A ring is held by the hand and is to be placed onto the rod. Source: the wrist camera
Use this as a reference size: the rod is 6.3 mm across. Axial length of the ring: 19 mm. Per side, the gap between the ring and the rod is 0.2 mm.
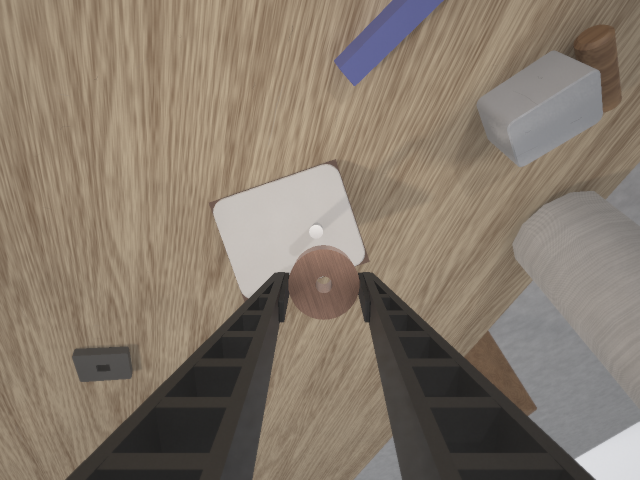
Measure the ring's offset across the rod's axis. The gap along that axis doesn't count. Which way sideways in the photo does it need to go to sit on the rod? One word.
left

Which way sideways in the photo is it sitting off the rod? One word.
right

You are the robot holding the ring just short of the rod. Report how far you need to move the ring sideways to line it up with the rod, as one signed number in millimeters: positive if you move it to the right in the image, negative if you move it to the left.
-3.3 mm

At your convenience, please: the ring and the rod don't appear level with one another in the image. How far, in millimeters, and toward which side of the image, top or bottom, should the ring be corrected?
Toward the top, 19.8 mm
